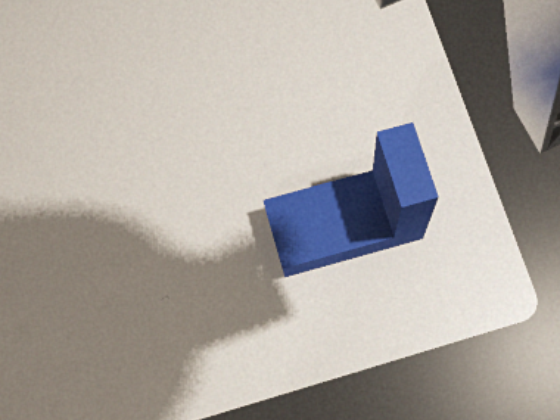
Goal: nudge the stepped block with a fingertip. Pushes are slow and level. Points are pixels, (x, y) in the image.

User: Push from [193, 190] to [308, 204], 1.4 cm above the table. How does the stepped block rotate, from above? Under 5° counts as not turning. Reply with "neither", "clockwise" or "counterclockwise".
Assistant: neither
